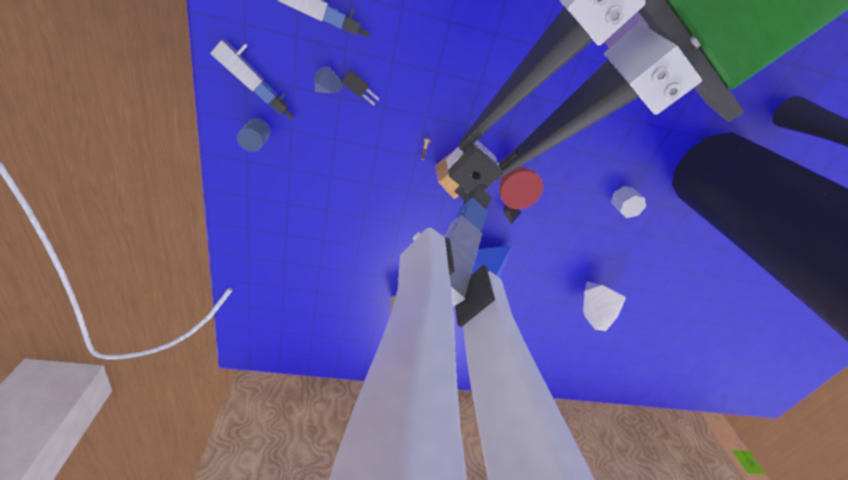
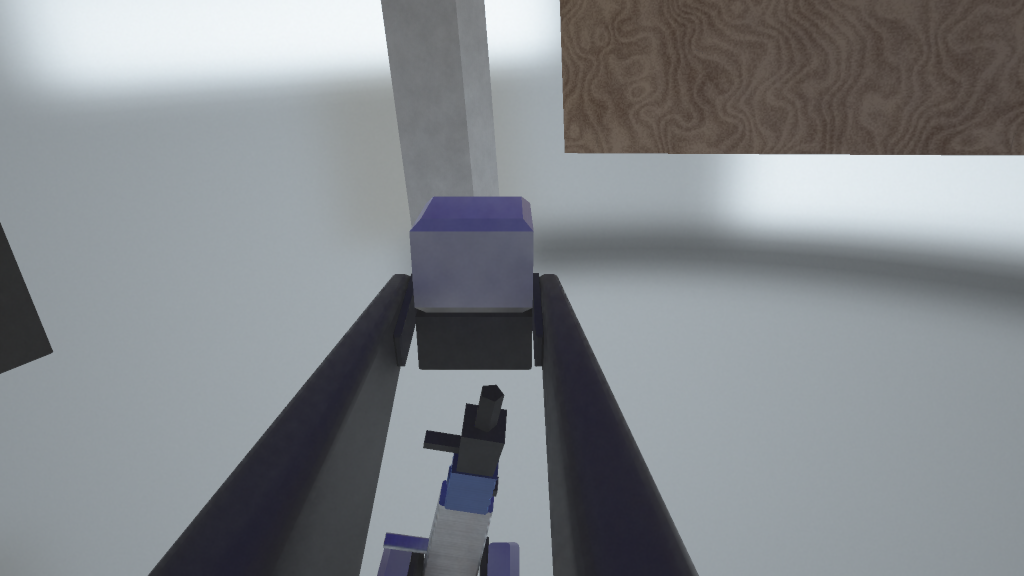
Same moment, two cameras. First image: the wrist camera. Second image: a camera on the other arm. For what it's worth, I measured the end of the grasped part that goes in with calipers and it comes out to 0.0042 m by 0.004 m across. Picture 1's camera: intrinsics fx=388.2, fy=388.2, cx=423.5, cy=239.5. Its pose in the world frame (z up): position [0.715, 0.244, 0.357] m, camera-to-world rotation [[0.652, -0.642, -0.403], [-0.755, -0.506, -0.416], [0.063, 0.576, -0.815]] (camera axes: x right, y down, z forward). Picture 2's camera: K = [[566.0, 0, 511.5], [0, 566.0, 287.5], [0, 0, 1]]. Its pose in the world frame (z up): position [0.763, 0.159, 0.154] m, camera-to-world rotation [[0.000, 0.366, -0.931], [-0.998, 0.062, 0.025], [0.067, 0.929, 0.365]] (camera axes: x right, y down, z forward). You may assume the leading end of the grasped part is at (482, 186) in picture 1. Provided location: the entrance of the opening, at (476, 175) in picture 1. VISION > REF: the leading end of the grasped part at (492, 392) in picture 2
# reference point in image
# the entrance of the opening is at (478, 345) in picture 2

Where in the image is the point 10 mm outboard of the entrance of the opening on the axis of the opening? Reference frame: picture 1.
(478, 185)
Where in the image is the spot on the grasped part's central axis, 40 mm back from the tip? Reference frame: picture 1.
(461, 240)
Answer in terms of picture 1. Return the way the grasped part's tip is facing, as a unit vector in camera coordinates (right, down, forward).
[0.30, -0.59, 0.75]
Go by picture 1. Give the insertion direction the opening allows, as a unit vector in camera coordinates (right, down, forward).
[-0.01, -0.55, 0.84]
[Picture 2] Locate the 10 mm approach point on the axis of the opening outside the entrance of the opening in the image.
(479, 395)
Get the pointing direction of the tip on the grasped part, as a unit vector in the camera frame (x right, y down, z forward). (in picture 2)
[0.18, -0.78, -0.60]
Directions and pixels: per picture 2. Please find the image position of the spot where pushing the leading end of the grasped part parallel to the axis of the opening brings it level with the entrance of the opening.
(491, 346)
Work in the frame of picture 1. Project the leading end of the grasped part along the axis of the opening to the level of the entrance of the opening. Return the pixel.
(480, 178)
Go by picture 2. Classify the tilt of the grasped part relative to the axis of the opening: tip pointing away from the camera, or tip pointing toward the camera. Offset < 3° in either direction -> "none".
Toward
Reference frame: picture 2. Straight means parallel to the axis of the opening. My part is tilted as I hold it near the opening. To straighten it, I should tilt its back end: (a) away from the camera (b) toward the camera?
b
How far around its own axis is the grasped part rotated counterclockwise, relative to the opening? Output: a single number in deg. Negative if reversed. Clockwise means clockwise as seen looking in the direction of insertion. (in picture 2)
1
